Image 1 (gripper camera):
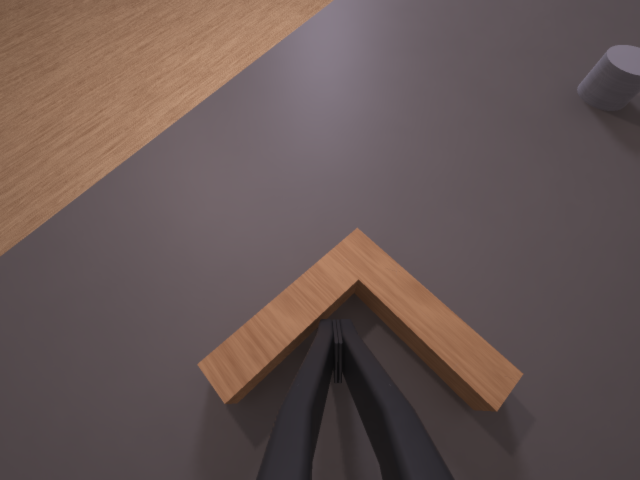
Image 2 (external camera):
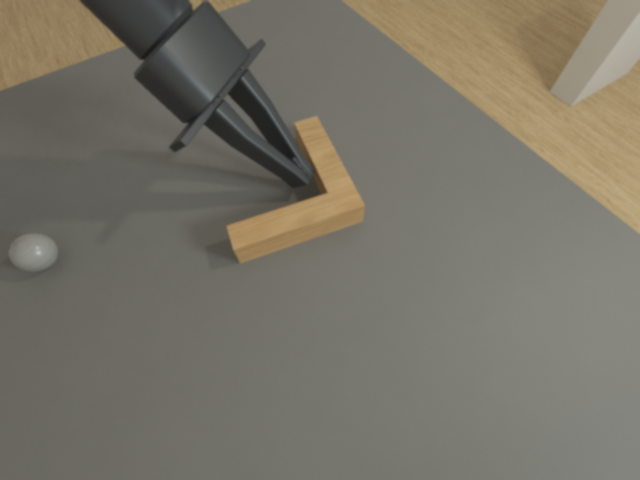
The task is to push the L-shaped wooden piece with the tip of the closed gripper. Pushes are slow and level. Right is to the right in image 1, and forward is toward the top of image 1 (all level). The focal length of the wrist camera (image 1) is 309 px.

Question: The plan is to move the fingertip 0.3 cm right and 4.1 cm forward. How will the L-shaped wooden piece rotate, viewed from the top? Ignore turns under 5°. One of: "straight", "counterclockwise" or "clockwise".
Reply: clockwise

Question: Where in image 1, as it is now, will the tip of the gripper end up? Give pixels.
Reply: (338, 271)

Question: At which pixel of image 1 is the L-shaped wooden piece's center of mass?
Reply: (355, 317)

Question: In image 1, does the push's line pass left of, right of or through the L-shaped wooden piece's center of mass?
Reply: Left of it

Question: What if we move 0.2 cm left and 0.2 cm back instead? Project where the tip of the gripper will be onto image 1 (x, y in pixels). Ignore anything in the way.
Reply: (331, 340)

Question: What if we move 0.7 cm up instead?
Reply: (336, 334)
